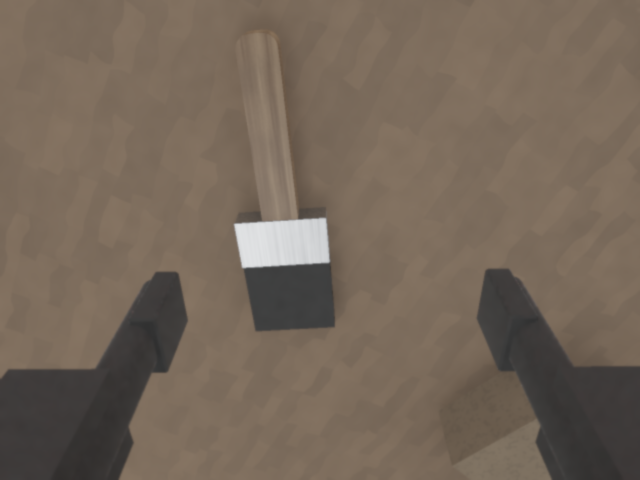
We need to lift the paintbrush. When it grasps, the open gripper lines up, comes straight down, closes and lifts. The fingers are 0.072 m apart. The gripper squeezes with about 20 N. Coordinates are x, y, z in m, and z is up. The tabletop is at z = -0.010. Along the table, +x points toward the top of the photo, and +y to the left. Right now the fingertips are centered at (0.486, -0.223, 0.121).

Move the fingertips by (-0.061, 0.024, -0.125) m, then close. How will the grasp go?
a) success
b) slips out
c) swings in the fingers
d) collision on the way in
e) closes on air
a
